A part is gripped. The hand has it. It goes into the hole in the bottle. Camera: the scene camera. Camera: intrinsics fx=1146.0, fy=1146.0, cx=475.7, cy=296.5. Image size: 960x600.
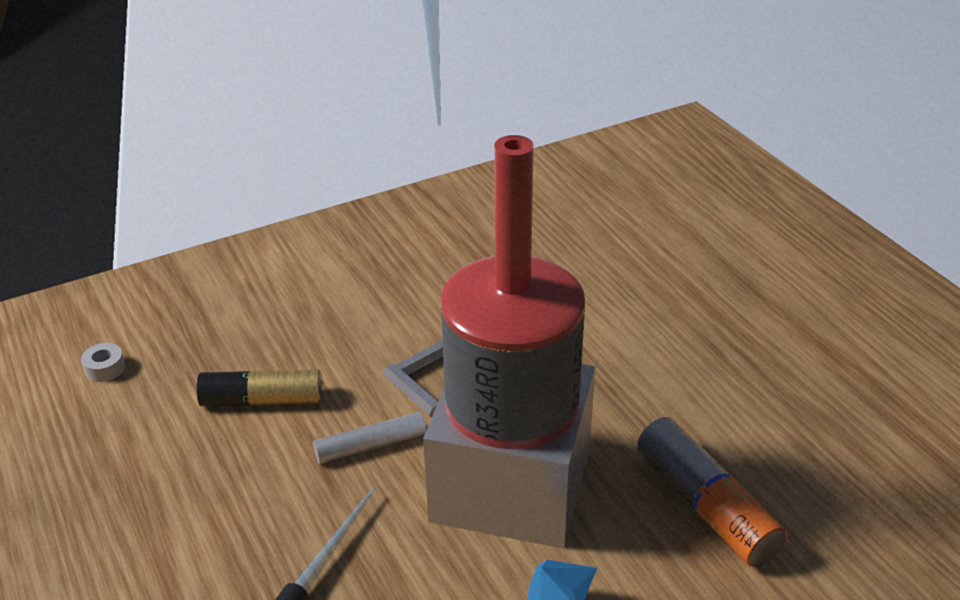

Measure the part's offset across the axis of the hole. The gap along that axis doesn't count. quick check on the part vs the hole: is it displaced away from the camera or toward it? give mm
away from the camera, 9.6 mm
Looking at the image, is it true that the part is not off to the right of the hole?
Yes
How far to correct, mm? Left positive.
-22.7 mm
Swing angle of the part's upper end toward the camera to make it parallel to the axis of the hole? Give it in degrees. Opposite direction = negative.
-3.9
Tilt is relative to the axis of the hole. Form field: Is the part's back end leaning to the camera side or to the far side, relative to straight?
The back end leans 3.9° to the camera side.
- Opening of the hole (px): (513, 144)
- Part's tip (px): (439, 124)
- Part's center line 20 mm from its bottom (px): (435, 68)
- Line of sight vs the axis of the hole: 59.3°
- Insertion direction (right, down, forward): [0.01, 0.79, 0.62]
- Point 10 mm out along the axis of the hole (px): (514, 115)
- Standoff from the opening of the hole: 0.19 cm
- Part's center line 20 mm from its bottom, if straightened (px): (437, 65)
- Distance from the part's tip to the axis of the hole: 2.47 cm
